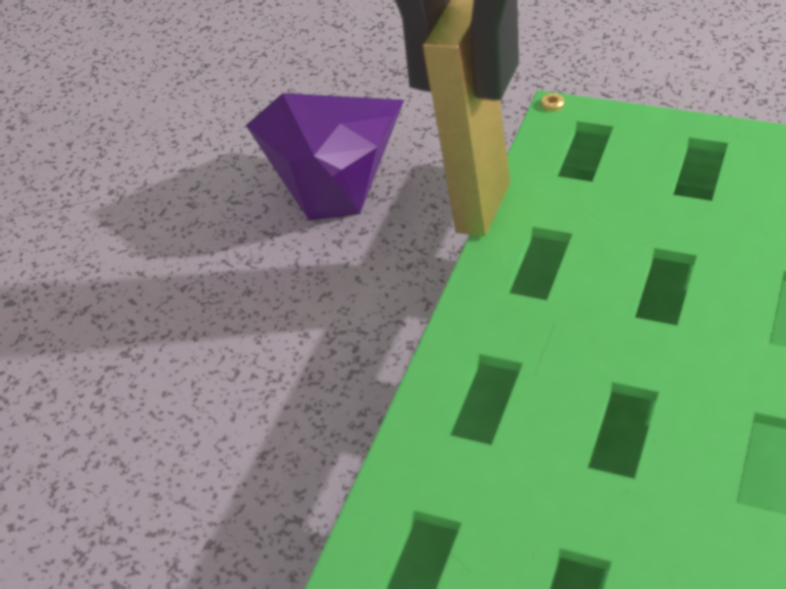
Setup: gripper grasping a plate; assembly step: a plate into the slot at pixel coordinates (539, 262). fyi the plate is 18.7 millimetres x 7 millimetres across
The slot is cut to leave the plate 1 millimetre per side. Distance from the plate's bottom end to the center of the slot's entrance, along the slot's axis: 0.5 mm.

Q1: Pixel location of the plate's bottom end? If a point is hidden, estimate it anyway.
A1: [483, 207]
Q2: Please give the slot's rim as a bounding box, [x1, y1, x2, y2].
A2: [504, 226, 572, 300]
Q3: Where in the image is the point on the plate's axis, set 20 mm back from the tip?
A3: [472, 135]
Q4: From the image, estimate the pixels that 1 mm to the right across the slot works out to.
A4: 4.8
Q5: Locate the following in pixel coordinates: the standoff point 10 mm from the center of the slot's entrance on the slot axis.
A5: [539, 227]
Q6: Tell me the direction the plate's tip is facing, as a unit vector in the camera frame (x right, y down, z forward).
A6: [0.16, 0.71, 0.68]
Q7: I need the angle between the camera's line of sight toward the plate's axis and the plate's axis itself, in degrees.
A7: 50°
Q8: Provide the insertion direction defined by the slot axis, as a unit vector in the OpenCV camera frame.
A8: [0.10, 0.70, 0.71]
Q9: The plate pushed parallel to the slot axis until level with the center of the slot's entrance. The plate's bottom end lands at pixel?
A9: [483, 209]
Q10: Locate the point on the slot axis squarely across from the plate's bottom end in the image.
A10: [539, 260]
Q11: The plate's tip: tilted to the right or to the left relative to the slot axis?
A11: Right
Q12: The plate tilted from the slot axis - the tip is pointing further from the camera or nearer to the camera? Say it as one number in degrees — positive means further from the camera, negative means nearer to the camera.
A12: -2
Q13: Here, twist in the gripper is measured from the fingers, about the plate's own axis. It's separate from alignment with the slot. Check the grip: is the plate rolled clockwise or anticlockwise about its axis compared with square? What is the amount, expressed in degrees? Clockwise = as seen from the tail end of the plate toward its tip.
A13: 0°
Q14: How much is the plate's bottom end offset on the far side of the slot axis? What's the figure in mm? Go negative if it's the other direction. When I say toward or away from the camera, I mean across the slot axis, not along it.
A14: 17.5
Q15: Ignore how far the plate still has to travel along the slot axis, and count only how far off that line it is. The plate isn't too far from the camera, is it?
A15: Yes, it is.
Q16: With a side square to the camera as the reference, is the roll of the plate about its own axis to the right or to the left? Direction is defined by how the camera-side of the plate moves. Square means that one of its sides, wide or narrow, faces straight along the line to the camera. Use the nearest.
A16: Left
